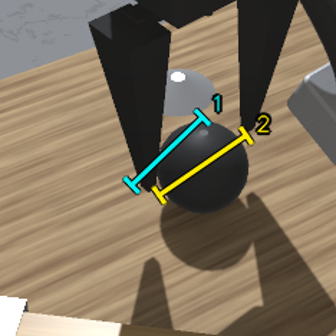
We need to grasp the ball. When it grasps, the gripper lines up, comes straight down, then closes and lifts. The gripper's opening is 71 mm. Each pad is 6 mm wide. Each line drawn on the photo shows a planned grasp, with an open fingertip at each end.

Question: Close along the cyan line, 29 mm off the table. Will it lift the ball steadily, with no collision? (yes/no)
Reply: no
